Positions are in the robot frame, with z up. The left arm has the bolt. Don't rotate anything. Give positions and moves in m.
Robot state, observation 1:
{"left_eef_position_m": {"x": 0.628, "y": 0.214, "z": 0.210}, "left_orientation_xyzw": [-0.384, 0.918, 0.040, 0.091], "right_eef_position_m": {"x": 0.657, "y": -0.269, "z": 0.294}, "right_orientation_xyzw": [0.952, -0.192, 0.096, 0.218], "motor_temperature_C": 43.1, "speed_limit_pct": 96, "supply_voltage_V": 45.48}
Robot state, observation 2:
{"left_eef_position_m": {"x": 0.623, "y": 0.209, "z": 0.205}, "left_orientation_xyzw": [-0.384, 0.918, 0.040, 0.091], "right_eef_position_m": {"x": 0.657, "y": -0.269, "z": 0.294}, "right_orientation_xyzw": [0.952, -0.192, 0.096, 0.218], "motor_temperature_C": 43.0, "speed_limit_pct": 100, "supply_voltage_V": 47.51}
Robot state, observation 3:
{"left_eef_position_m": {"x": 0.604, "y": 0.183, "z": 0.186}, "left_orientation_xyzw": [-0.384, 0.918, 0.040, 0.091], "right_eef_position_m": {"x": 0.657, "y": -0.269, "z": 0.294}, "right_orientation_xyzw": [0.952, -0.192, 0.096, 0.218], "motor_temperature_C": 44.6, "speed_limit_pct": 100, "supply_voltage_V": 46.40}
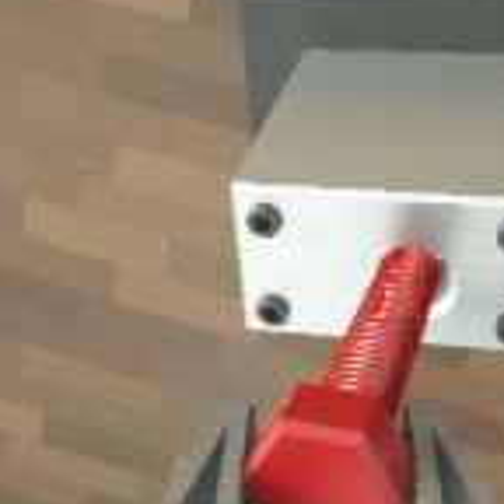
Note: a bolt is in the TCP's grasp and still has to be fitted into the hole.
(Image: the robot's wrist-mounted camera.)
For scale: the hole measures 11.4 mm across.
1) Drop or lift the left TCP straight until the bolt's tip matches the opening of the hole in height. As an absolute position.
{"x": 0.604, "y": 0.183, "z": 0.183}
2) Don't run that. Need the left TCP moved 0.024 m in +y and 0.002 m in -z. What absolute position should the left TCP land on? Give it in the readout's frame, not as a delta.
{"x": 0.604, "y": 0.207, "z": 0.184}
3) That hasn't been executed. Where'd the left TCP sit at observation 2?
{"x": 0.623, "y": 0.209, "z": 0.205}
